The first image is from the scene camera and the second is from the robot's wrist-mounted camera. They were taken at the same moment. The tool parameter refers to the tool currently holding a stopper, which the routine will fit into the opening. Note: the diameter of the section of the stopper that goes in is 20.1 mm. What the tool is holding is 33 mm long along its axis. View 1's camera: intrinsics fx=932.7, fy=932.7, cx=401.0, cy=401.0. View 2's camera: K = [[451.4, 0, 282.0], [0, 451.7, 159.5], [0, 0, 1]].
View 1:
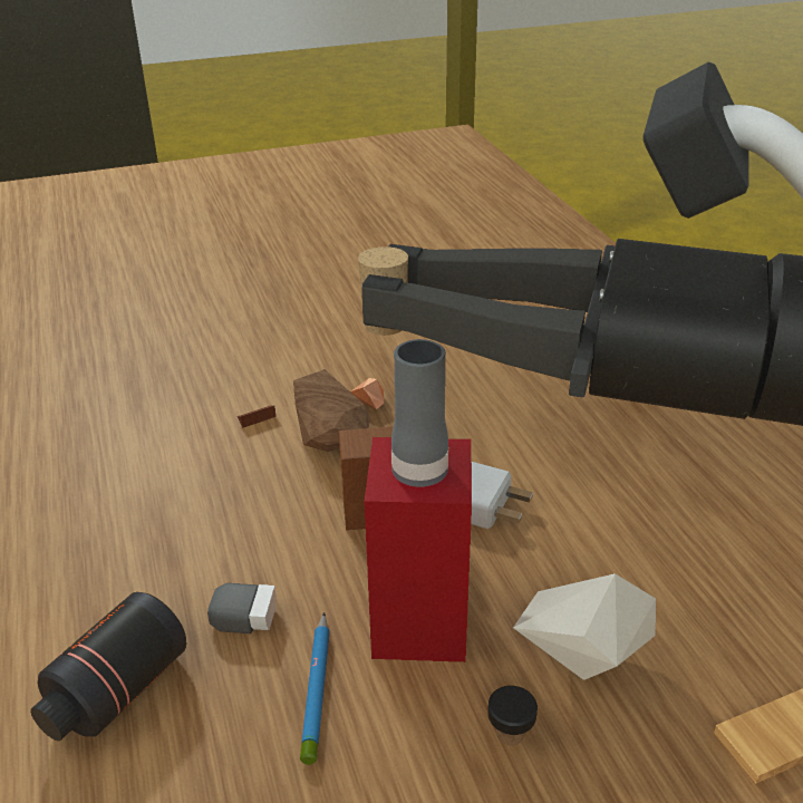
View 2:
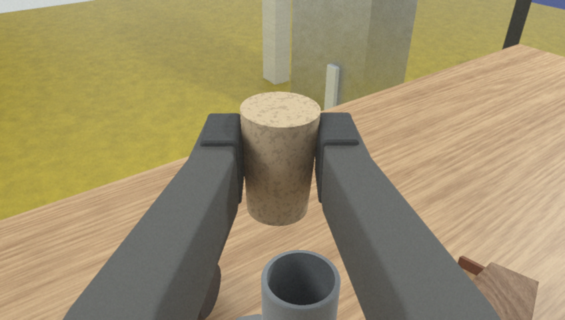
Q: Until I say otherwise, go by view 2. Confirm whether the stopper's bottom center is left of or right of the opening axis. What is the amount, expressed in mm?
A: 7.6 mm left
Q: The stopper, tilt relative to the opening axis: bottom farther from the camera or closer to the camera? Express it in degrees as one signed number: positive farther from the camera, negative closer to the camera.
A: -1
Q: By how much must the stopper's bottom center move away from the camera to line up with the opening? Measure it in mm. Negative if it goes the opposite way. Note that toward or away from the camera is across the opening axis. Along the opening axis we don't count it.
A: -13.6
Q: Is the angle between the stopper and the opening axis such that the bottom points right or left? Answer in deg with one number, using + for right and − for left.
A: -1
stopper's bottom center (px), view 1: (385, 325)
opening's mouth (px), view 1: (419, 352)
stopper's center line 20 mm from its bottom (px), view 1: (383, 284)
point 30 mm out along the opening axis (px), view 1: (419, 293)
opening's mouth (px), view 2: (300, 277)
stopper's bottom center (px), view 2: (277, 206)
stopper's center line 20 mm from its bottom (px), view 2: (279, 149)
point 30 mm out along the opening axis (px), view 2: (304, 197)
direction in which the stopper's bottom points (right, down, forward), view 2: [-0.03, 0.84, 0.54]
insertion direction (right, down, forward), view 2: [-0.01, 0.84, 0.55]
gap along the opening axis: 15.8 mm
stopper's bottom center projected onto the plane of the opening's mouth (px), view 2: (277, 244)
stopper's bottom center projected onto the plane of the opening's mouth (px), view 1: (386, 355)
